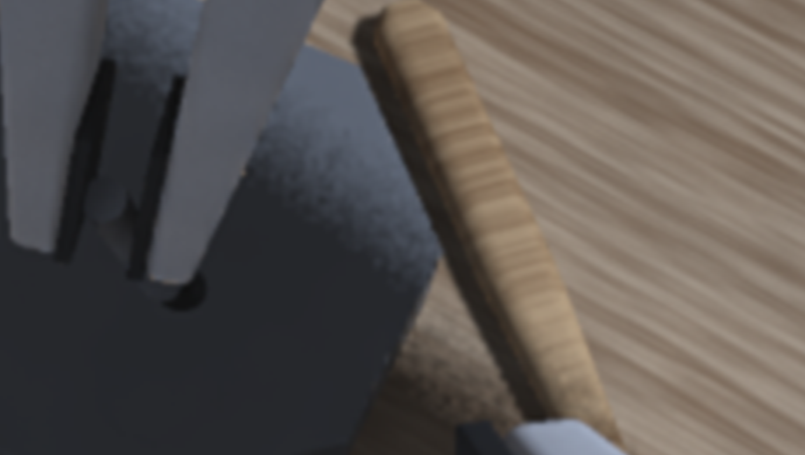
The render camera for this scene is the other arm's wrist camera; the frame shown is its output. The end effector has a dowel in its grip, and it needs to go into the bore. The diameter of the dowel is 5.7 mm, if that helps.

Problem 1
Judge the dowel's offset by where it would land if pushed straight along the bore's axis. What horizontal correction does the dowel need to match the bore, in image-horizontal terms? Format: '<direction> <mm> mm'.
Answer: right 3 mm

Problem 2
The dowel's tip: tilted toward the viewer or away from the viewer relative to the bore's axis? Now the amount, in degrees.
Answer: away, 14 deg

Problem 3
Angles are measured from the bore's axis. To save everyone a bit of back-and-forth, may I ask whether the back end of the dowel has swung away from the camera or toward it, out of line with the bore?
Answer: Toward

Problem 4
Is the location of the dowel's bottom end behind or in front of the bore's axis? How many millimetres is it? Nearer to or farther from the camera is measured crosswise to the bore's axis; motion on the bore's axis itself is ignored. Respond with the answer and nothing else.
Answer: in front, 3 mm

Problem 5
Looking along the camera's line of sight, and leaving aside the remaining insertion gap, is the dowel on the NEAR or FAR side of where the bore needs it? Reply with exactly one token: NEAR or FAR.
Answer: NEAR

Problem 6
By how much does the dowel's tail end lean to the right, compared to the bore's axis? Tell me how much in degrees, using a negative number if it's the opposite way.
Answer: -11

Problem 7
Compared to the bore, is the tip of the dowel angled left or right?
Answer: Right.

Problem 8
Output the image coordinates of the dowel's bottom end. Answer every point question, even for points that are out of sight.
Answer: (162, 282)

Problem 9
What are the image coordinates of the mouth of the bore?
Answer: (181, 288)

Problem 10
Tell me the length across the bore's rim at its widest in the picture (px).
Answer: 53 px

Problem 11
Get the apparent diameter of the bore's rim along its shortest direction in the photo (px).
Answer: 47 px

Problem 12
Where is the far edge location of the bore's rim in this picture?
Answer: (183, 264)

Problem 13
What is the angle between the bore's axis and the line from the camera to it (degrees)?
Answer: 28 deg

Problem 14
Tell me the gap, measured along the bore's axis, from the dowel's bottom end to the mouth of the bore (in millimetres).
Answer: 8 mm

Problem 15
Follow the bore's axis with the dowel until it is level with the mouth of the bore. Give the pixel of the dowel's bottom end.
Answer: (160, 307)

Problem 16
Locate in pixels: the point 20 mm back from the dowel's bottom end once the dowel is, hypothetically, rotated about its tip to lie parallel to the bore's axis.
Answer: (167, 211)
